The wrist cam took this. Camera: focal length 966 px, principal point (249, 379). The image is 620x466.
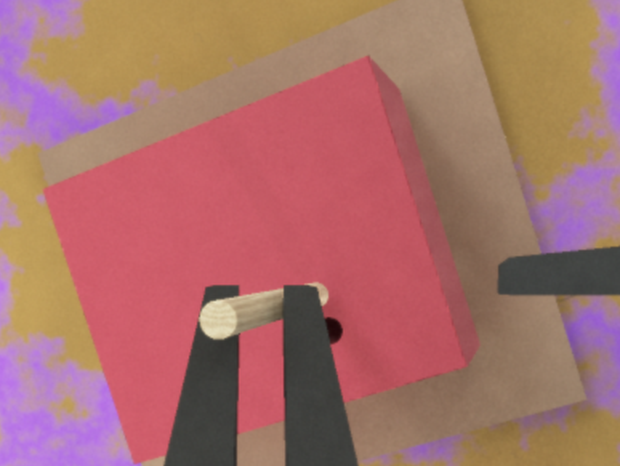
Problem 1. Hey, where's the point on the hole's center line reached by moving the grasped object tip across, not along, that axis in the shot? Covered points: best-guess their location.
(325, 332)

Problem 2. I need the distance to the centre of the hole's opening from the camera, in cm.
20.2 cm

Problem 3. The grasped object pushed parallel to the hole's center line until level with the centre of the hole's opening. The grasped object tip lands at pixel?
(319, 294)

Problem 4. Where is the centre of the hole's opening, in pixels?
(329, 331)

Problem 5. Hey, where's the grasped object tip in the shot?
(315, 295)

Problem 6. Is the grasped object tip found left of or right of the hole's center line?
left

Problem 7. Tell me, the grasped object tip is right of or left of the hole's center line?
left

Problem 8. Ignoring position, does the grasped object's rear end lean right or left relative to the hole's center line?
right

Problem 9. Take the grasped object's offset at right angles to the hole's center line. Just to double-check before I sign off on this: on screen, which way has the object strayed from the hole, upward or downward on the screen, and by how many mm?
Upward, 7.6 mm

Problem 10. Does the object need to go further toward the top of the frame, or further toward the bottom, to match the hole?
Further toward the bottom

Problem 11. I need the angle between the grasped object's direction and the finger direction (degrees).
39.1°

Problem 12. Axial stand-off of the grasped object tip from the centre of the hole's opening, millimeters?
Can't tell exactly when looking along the axis: roughly 0 to 9 mm. A side view would settle it.

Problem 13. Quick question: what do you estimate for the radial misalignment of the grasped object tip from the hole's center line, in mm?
7.9 mm
